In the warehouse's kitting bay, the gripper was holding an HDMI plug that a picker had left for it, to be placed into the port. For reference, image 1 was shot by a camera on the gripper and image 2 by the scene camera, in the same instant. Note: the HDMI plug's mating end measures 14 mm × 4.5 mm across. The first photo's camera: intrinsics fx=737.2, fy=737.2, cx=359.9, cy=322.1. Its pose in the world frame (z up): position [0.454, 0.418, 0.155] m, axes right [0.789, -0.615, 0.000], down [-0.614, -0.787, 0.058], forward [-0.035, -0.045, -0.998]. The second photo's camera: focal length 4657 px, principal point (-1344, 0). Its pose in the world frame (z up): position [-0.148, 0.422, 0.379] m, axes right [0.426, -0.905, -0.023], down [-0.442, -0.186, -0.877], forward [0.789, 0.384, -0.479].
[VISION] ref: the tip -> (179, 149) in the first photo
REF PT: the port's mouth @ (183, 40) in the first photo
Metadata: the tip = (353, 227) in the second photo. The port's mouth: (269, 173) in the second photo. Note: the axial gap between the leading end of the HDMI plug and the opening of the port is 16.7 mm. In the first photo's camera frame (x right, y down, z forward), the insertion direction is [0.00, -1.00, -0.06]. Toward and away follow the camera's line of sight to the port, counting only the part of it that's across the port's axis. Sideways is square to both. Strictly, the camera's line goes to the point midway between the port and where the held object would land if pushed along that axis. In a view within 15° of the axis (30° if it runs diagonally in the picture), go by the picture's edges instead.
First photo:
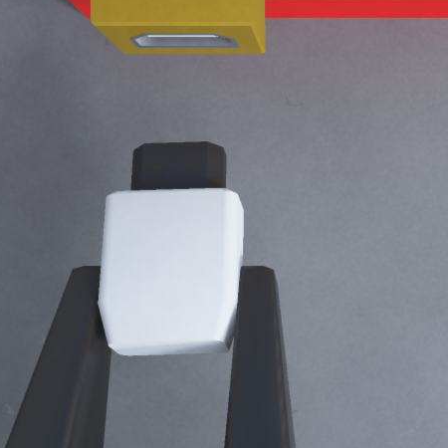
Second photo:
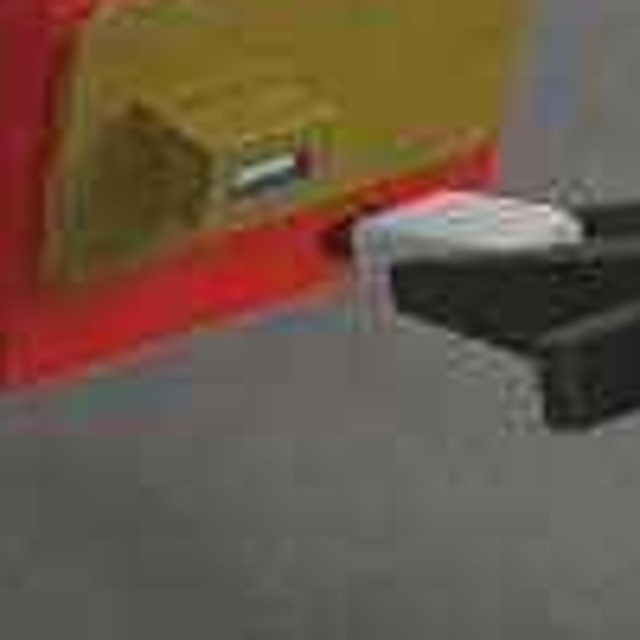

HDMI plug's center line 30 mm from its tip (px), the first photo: (170, 334)
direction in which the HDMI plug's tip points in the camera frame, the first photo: [-0.03, -0.96, 0.29]
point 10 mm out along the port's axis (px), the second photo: (321, 205)
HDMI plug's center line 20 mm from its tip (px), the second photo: (467, 246)
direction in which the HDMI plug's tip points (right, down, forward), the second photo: [-0.44, -0.08, 0.89]
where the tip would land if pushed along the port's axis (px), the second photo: (265, 173)
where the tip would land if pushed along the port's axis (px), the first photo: (177, 39)
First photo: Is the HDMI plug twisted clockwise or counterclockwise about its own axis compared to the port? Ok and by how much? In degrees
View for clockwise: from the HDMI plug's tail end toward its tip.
0 degrees
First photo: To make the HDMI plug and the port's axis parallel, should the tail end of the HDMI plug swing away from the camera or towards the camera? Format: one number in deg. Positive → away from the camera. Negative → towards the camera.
20
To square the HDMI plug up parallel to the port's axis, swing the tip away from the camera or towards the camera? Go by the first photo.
towards
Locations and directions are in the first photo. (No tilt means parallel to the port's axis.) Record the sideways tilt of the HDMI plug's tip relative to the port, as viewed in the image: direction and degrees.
Right, 3°
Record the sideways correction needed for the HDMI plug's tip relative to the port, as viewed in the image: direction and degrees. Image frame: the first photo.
Left, 3°
